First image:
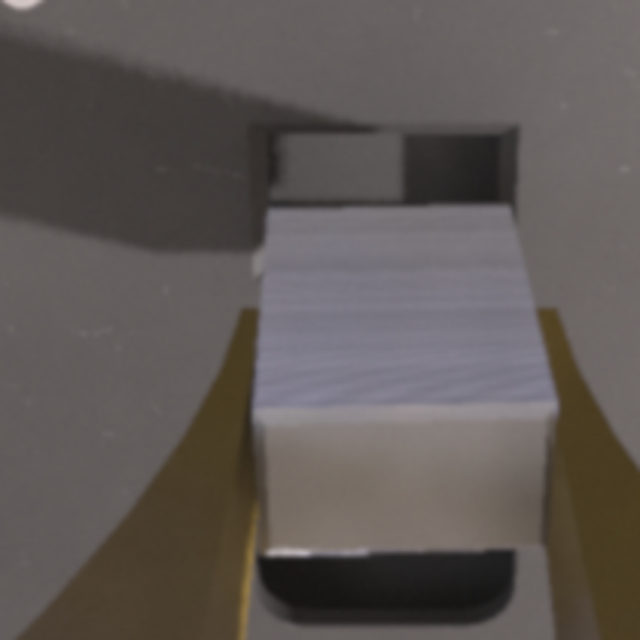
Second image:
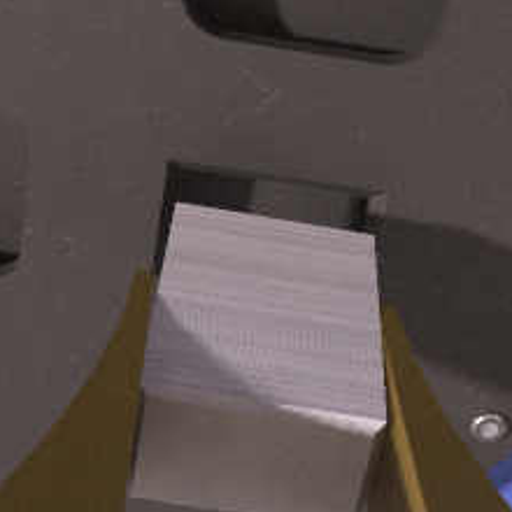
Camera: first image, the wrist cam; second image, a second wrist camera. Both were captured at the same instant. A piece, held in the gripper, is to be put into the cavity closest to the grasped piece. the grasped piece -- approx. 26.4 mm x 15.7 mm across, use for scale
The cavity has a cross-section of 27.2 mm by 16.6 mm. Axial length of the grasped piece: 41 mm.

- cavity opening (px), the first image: (383, 204)
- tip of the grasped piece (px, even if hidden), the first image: (389, 266)
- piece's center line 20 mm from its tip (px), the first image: (396, 361)
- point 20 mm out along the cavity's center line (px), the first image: (382, 287)
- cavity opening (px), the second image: (267, 238)
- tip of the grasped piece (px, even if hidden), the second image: (265, 264)
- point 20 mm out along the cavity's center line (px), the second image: (267, 317)
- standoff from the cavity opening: 11.0 mm
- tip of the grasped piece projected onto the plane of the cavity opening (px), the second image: (265, 224)
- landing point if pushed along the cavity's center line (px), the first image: (389, 221)
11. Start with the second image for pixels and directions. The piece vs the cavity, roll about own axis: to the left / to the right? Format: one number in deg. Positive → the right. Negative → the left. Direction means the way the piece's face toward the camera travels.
0.0
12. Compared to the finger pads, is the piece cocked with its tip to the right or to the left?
right
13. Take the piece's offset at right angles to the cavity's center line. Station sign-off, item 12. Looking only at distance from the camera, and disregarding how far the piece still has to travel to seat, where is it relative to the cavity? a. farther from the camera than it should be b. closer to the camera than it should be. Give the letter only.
b
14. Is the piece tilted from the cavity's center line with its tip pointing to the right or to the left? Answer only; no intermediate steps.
right
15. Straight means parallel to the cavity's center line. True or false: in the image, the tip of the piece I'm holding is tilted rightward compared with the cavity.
True
